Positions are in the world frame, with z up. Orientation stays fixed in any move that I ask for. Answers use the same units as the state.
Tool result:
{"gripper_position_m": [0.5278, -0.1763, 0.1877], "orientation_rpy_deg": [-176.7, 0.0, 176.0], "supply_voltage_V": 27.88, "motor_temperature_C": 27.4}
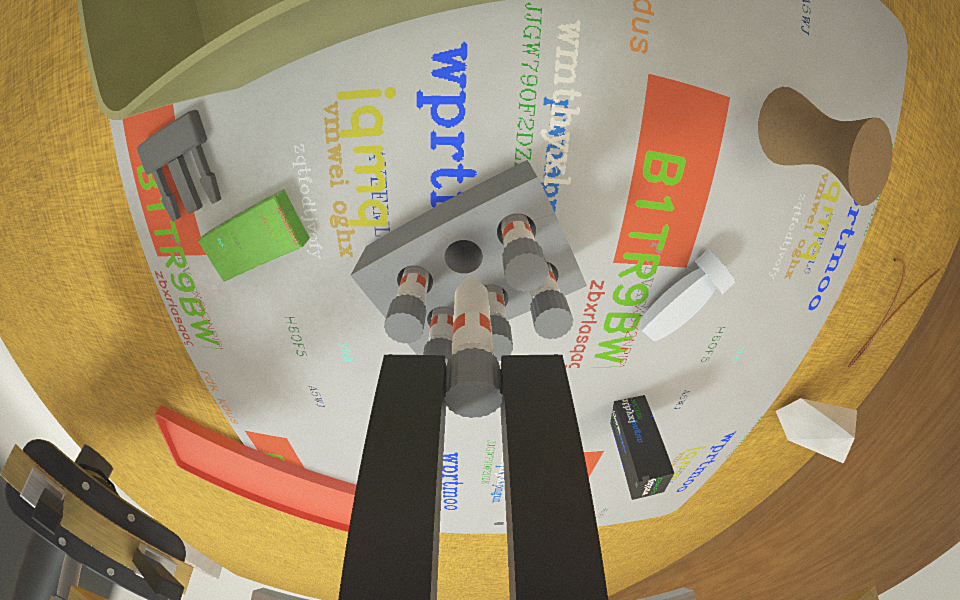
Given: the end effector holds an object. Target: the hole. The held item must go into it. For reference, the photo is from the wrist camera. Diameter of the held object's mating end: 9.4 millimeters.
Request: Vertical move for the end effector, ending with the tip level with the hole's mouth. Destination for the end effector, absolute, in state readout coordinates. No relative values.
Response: [0.5278, -0.1763, 0.1734]
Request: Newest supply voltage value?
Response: 27.88 V
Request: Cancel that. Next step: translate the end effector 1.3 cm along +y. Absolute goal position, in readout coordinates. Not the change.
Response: [0.5278, -0.1633, 0.1877]
